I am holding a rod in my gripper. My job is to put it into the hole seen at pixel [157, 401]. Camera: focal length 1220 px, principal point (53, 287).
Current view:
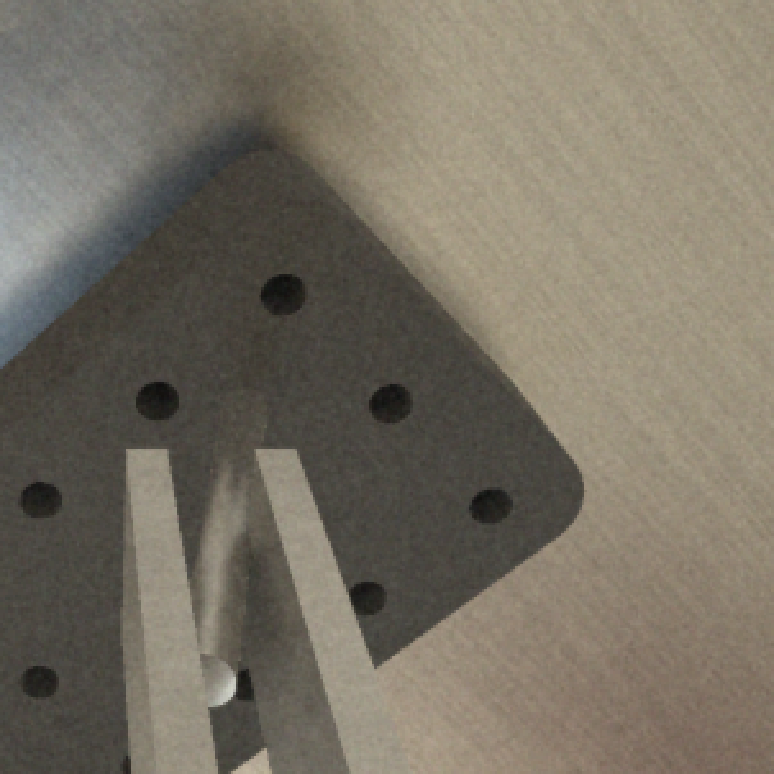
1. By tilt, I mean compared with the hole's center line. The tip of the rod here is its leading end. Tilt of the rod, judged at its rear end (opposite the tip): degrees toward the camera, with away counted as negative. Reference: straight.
4°
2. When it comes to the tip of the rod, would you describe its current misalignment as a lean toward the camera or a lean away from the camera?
Away
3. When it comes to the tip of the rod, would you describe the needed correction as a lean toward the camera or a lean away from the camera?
Toward
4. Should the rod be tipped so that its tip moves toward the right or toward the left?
Its tip should move toward the left.
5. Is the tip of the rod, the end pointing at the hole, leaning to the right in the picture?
Yes
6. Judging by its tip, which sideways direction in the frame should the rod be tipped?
Left
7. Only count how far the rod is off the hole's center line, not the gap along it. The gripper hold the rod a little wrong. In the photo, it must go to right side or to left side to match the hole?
Left side
